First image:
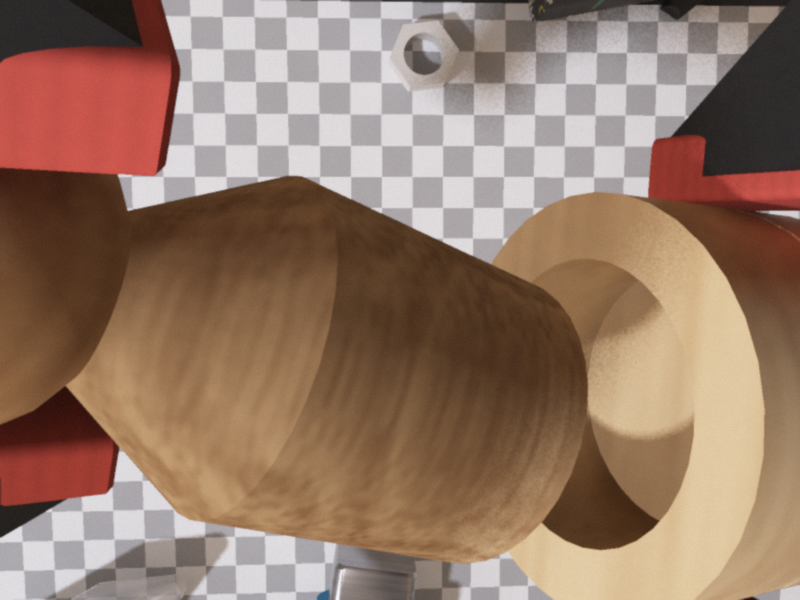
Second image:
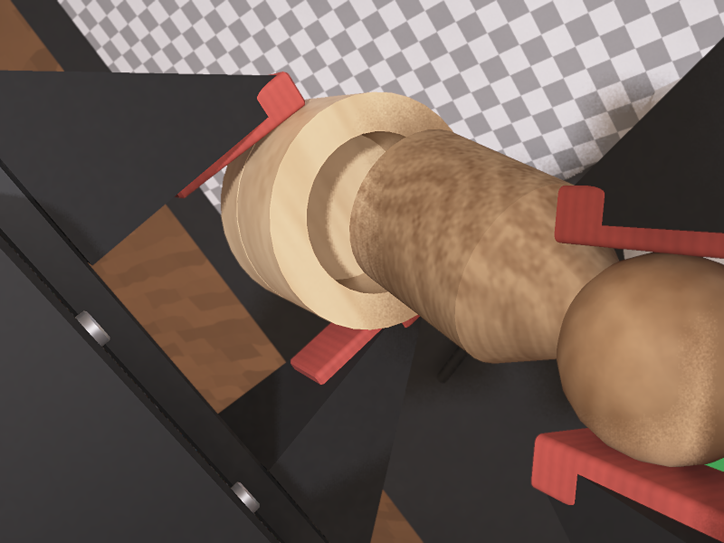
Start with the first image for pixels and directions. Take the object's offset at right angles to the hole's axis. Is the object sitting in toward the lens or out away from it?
out

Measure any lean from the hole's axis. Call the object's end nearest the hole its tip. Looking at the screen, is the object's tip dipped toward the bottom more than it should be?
Yes

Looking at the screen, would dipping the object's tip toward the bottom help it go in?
No

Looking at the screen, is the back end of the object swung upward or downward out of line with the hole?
upward

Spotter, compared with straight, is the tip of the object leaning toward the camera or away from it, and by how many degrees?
Away from the camera, 8°

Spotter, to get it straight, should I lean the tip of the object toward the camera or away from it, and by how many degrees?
Toward the camera, 8°

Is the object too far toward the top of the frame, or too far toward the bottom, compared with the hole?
Too far toward the bottom

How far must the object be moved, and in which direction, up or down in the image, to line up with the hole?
1 mm up
